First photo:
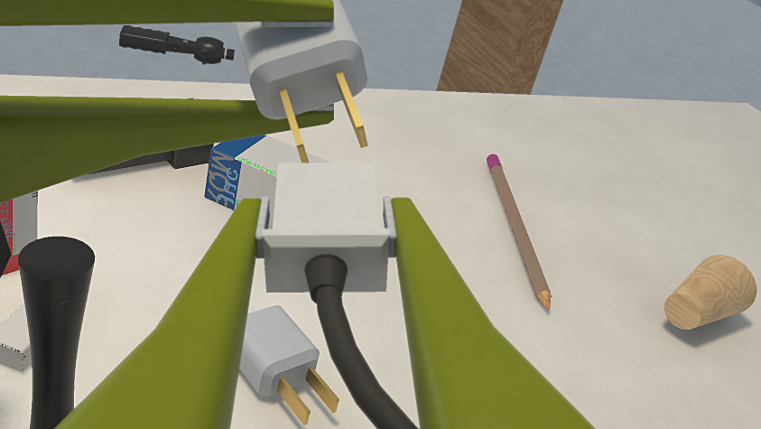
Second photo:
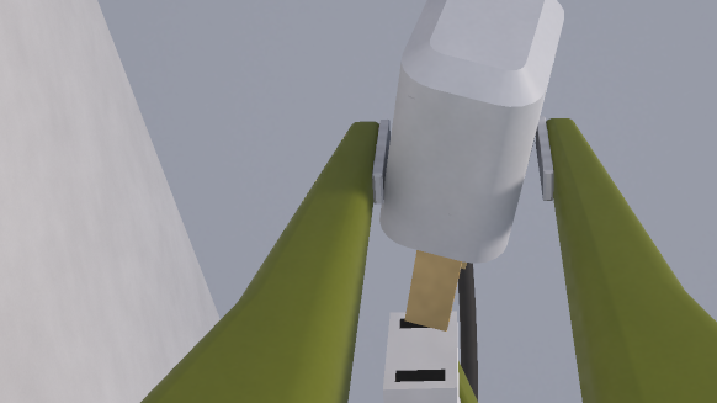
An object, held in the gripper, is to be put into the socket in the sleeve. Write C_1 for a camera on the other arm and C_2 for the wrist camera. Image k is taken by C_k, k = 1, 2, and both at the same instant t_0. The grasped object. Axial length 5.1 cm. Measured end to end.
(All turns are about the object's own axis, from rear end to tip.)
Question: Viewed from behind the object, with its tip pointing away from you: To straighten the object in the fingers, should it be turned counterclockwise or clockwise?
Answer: counterclockwise
